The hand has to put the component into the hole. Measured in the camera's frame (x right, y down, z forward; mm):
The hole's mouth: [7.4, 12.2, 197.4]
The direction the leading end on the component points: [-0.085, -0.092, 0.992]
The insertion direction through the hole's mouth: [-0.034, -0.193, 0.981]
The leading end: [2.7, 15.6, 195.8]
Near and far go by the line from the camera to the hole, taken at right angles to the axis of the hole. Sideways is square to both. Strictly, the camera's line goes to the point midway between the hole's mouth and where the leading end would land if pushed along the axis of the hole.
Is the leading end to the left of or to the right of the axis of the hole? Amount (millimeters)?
5 mm left

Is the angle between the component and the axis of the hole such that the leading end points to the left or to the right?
Left

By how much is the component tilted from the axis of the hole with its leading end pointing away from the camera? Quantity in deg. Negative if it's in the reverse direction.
5

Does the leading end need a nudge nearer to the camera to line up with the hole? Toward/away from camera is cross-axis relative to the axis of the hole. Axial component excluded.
Yes
